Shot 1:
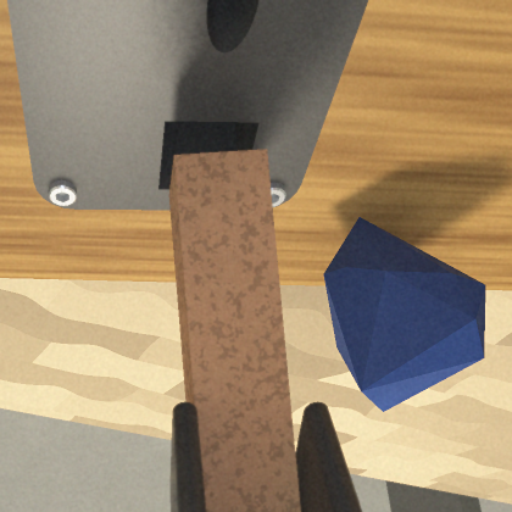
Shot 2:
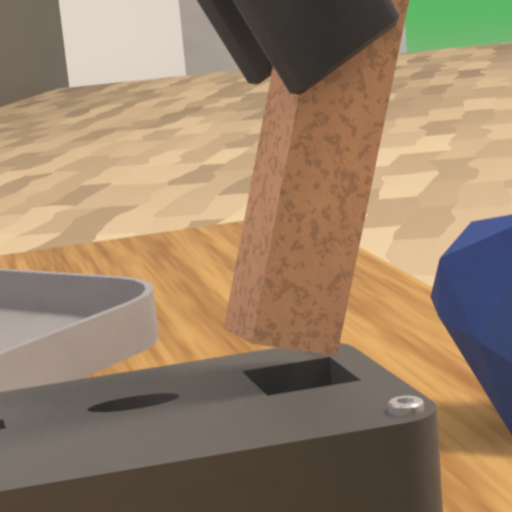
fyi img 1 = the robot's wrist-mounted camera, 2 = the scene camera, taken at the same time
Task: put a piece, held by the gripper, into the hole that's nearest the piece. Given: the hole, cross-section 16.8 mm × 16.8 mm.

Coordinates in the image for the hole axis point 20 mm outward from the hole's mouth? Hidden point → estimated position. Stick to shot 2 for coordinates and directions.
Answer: (290, 266)
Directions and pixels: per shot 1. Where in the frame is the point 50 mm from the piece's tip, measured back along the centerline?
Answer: (239, 450)
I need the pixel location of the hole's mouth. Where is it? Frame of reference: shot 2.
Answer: (299, 375)
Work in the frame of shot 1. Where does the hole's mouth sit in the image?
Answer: (205, 157)
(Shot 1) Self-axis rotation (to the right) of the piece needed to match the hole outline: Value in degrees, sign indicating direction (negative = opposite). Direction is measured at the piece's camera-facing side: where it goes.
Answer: 3
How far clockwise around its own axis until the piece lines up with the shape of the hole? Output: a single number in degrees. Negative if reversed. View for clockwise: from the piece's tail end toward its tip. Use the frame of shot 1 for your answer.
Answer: 3
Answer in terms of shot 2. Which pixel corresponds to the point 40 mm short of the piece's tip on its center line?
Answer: (323, 115)
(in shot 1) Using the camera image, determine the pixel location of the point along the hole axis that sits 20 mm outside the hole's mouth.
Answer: (213, 245)
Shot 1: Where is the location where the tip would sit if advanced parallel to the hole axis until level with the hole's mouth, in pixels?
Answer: (212, 145)
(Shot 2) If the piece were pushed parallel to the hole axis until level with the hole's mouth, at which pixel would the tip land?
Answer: (282, 377)
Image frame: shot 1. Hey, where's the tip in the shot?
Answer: (215, 173)
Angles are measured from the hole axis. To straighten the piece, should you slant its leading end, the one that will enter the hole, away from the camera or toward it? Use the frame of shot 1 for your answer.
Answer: away
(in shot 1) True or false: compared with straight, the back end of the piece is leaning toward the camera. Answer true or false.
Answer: false
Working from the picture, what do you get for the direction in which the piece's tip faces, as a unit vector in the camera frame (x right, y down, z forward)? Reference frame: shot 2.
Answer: [-0.16, 0.97, 0.16]
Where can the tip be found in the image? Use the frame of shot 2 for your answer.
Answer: (279, 341)
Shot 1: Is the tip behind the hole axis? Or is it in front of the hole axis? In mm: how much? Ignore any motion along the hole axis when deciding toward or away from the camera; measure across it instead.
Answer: In front, 2.8 mm
